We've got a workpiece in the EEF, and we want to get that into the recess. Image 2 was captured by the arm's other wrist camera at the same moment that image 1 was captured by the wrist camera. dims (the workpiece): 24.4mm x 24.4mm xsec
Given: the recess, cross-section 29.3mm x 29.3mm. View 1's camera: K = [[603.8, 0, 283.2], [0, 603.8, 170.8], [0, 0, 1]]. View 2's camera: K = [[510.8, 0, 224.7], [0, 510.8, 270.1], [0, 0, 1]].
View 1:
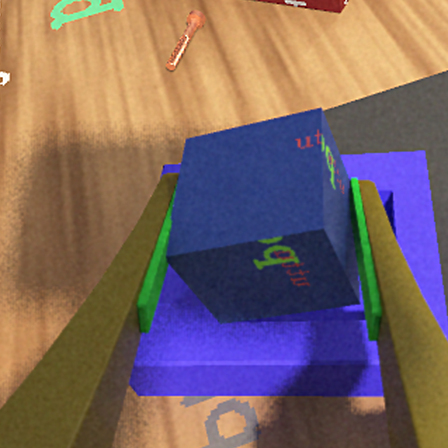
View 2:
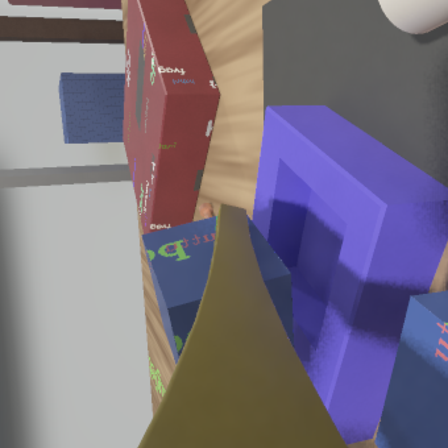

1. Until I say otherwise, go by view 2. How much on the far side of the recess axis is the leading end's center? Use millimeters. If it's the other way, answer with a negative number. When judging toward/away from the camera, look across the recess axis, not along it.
-1
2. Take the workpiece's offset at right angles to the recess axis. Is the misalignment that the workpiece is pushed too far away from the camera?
No
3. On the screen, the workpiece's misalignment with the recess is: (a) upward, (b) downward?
(b) downward
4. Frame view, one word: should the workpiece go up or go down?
up
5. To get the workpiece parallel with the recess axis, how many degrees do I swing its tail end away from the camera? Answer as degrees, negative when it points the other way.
-7
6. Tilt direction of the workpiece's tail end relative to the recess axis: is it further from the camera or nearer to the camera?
Further
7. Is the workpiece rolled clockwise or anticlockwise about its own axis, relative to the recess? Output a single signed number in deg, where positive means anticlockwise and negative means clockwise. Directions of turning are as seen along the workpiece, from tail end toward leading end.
+2
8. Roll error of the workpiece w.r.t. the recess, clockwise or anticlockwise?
Anticlockwise
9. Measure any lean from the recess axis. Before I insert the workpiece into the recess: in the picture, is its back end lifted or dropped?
Dropped
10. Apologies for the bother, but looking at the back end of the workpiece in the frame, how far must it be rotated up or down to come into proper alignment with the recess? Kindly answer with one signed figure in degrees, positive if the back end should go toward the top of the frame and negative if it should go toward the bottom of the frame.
+9°
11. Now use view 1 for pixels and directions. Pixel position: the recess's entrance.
(320, 251)
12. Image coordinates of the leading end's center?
(290, 253)
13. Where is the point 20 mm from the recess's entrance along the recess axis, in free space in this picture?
(309, 185)
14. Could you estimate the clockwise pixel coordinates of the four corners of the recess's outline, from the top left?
(253, 196), (392, 189), (403, 319), (238, 322)
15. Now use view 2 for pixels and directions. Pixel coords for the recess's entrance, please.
(297, 251)
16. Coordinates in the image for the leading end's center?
(268, 289)
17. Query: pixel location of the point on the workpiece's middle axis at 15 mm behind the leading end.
(196, 310)
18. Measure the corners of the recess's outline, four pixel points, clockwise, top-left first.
(279, 157), (347, 224), (315, 351), (262, 270)
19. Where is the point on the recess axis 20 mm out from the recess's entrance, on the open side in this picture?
(204, 261)
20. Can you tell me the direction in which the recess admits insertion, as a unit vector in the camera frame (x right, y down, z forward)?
[0.95, -0.11, 0.30]
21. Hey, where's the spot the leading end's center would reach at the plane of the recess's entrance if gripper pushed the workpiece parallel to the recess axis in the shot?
(304, 284)
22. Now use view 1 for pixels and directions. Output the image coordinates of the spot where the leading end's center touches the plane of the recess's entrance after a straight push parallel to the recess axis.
(295, 276)
